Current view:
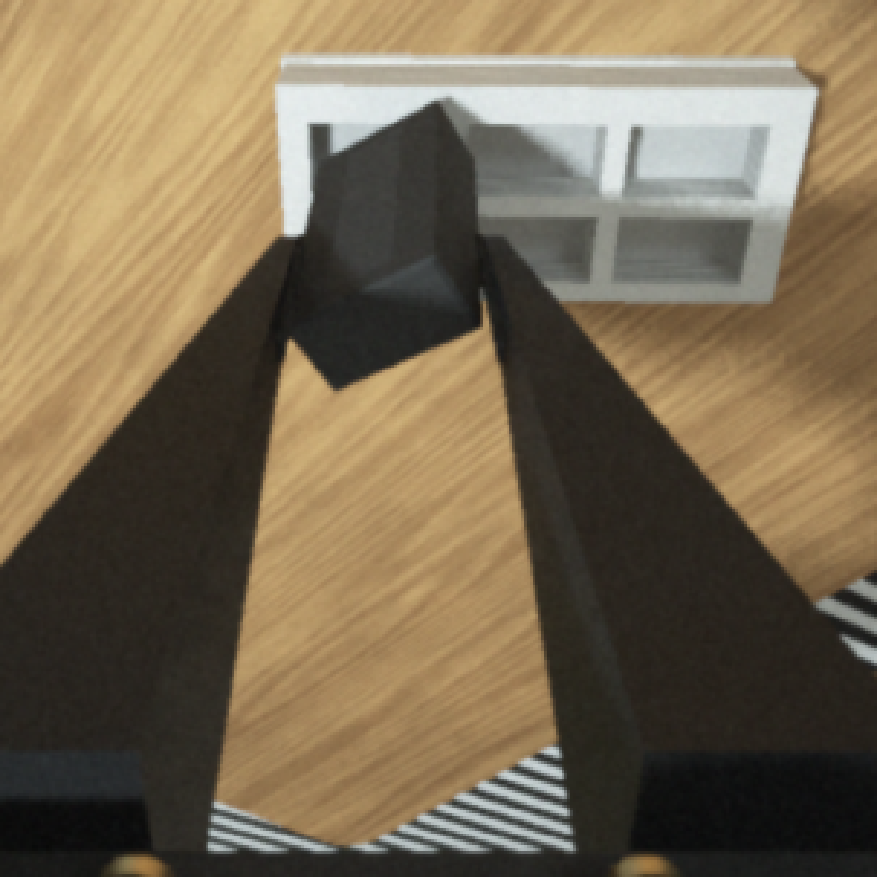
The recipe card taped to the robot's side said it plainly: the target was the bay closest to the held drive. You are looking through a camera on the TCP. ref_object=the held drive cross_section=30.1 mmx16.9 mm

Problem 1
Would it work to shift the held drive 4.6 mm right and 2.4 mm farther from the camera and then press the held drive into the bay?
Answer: Not yet. That move goes the wrong way. Swing the held drive's back end 4.8 degrees closer to the camera, pivoting on its tip. Twist it 30.9 degrees clockwise, as seen from its back end. Shift the held drive 4.6 mm left and 2.4 mm farther from the camera. Then guide it straight in.

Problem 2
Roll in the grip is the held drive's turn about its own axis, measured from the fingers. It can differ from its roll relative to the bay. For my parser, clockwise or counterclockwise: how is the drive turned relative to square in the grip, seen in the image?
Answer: counterclockwise

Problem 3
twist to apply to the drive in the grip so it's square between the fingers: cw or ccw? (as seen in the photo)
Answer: cw

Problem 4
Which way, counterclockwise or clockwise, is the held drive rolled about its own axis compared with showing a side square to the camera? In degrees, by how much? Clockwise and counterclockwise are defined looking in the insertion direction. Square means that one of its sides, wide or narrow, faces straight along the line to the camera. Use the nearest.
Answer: 35.6 degrees counterclockwise

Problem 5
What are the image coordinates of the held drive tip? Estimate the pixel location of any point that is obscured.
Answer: (397,158)

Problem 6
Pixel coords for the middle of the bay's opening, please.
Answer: (377,160)

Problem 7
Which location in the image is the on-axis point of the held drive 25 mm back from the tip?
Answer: (392,215)

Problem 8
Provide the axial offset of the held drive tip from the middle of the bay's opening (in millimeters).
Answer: 3.8

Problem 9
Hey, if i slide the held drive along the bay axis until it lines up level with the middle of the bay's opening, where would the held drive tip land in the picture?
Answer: (397,152)
